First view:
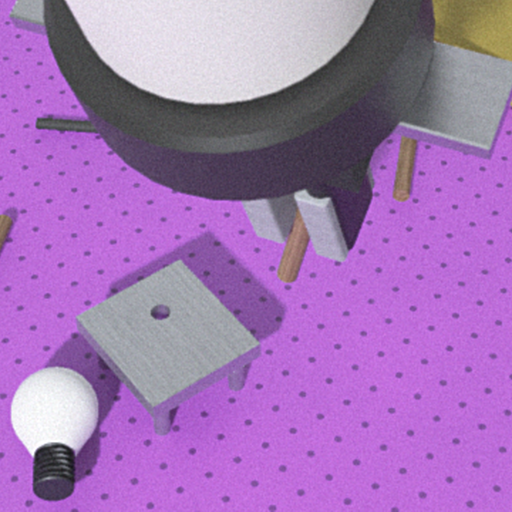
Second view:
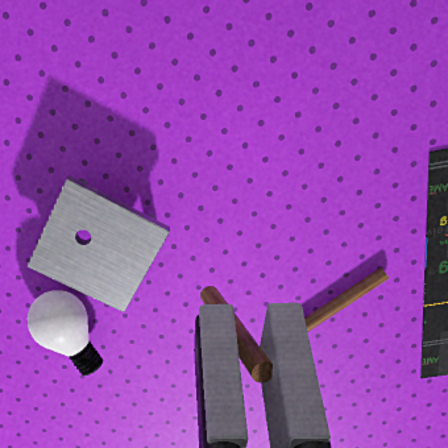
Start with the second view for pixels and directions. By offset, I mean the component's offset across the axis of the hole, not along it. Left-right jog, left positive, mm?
44 mm

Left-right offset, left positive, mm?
-44 mm

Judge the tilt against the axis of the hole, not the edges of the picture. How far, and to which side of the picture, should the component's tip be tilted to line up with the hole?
12° to the right

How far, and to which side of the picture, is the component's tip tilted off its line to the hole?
12° to the left

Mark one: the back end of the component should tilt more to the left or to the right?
left
